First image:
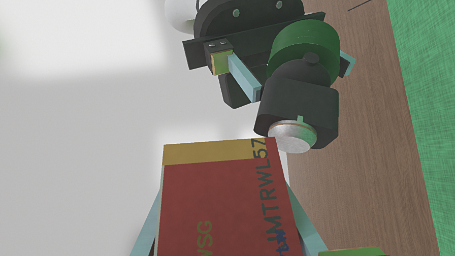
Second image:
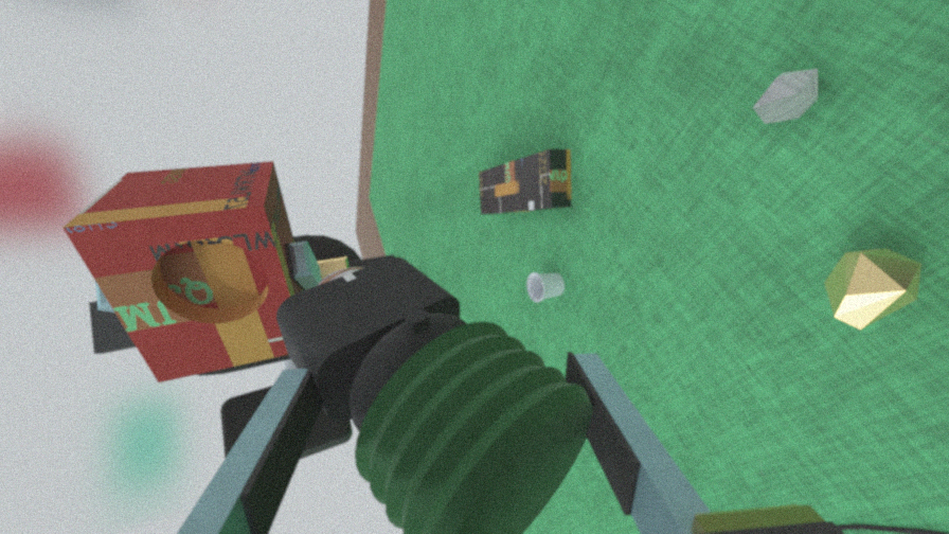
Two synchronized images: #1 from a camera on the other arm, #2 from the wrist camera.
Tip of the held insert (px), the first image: (290, 145)
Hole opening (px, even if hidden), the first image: (227, 165)
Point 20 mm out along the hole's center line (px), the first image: (224, 130)
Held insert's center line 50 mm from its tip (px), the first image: (300, 71)
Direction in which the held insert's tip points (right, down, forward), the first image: [-0.28, 0.85, -0.45]
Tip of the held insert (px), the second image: (341, 296)
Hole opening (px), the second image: (213, 284)
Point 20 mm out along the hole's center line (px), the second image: (196, 333)
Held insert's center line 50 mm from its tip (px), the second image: (450, 411)
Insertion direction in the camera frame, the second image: [-0.35, -0.51, 0.79]
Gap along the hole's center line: 0.0051 m
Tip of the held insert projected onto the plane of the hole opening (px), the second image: (339, 286)
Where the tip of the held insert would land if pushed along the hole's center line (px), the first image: (292, 155)

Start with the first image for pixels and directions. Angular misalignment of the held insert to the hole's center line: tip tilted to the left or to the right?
Left

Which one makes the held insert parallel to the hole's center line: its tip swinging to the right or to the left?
Right

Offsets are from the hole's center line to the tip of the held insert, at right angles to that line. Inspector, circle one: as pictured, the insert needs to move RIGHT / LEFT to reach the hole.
Left

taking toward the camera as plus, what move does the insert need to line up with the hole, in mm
-0.8 mm
